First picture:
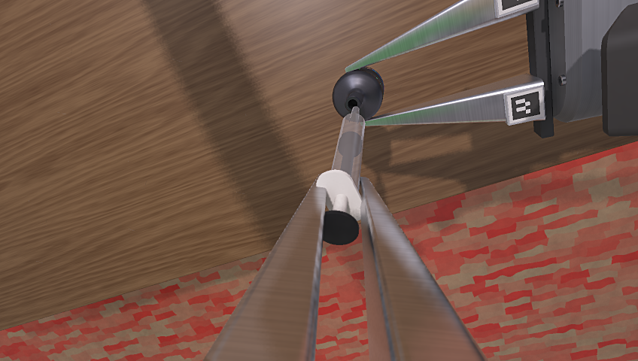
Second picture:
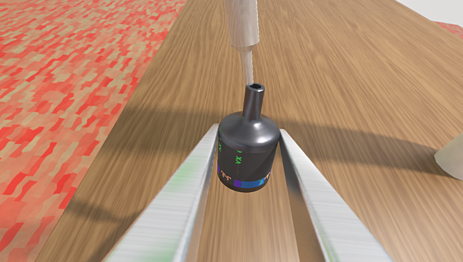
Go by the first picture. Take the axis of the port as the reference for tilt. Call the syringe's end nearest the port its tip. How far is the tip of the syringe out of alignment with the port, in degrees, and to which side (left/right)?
3 degrees, left
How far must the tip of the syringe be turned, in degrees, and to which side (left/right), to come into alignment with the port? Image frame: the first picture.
3 degrees, right
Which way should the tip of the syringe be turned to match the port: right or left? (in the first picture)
Right
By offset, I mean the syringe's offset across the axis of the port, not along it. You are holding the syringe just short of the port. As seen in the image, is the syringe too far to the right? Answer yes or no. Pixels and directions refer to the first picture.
Yes
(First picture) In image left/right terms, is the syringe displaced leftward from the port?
No
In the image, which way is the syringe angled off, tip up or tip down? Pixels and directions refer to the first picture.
Tip up
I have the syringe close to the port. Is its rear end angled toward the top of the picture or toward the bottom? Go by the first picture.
Bottom
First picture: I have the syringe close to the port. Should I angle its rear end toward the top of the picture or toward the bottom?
Top
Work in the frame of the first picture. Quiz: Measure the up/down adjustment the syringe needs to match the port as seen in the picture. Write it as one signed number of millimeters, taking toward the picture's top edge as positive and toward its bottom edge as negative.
+2.6 mm
